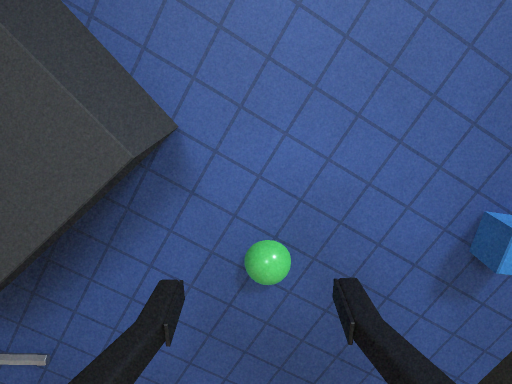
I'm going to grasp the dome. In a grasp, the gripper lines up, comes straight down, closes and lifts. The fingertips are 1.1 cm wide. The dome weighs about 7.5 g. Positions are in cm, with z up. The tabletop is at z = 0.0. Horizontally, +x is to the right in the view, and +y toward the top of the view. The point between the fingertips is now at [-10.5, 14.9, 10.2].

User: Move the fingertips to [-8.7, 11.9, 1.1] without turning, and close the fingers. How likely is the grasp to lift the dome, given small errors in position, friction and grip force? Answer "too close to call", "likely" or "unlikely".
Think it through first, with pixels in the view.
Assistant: Open fingertips: [236, 250] and [329, 249]
Their height above the table: 1.1 cm
Way in: clear.
The fingers overlap it by 0.4 cm from their tips.
They only catch its edge, so the first finger pushes it aside.
Answer: unlikely

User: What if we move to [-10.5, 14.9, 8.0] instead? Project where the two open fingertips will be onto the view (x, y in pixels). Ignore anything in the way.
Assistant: [192, 263] and [323, 262]

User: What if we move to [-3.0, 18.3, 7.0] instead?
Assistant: [338, 195] and [471, 193]

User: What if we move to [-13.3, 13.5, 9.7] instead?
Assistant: [131, 308] and [271, 306]

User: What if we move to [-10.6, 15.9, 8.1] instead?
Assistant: [189, 247] and [323, 246]

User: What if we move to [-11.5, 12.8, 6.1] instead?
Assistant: [184, 279] and [299, 278]

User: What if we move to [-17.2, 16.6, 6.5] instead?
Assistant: [72, 221] and [198, 220]

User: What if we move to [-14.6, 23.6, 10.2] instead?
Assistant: [61, 92] and [242, 90]
